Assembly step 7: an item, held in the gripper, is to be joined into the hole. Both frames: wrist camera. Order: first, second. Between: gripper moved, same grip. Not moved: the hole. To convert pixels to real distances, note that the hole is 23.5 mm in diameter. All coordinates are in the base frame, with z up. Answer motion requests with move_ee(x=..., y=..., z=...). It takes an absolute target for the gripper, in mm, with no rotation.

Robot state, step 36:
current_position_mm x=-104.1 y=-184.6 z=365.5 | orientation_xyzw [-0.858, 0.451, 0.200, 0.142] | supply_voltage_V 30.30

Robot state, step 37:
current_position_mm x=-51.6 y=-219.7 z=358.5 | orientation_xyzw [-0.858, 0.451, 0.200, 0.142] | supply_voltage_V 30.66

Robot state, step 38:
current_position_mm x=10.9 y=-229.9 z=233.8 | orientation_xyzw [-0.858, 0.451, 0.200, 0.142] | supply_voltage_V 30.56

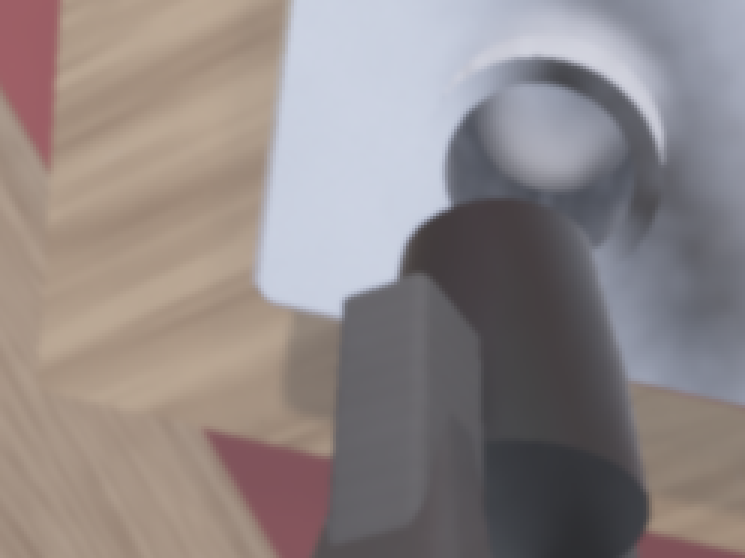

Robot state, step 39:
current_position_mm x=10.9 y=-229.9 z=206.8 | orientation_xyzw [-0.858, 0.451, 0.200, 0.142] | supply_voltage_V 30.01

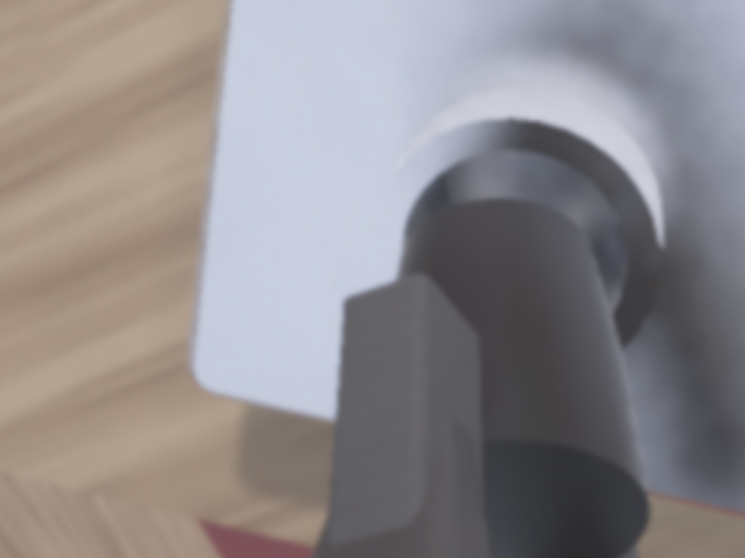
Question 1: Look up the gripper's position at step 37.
x=-51.6 y=-219.7 z=358.5
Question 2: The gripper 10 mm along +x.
move_ee(x=20.9, y=-229.9, z=206.8)
